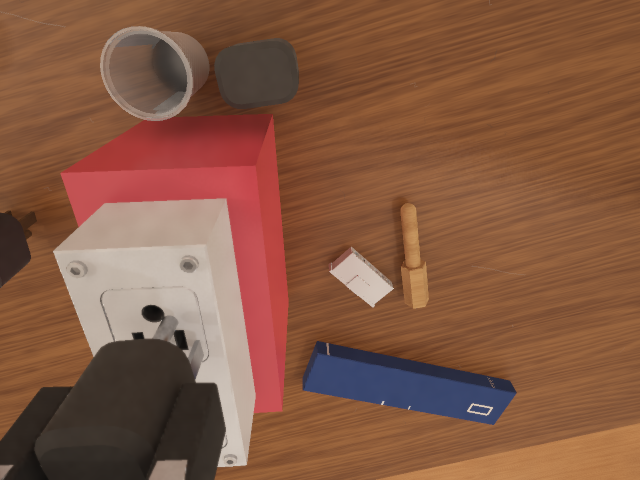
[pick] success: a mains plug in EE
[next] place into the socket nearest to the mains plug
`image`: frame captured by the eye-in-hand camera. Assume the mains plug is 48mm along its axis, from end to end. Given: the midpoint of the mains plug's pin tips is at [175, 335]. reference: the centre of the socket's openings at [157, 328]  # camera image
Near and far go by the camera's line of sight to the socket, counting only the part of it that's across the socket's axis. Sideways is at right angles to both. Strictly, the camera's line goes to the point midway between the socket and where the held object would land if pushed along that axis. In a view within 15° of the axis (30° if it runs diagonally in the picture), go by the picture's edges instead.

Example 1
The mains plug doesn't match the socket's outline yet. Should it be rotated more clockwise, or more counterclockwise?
It should be rotated more clockwise.
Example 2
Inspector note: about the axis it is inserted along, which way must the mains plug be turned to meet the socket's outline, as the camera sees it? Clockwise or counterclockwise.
clockwise
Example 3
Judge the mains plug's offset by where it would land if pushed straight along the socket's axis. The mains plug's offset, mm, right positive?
6.0 mm
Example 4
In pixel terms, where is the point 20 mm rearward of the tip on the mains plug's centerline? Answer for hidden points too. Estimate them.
[152, 386]
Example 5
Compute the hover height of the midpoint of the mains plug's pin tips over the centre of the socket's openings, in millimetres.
2.4
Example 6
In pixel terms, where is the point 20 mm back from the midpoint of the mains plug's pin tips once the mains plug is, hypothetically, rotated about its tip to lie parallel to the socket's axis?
[155, 386]
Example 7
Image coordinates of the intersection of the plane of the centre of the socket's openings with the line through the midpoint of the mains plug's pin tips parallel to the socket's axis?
[177, 330]
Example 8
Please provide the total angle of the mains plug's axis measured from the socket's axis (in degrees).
2.2
